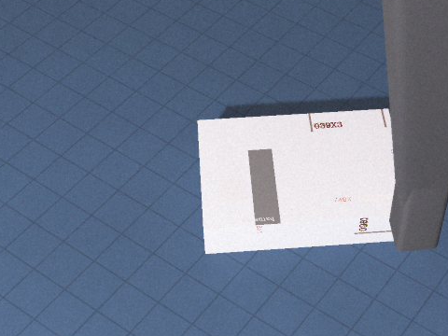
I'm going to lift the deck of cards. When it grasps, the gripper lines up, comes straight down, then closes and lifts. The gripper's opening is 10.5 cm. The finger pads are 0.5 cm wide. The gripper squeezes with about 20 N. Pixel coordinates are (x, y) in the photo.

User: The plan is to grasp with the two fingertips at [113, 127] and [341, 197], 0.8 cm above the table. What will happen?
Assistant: A finger hits the deck of cards on the way in.
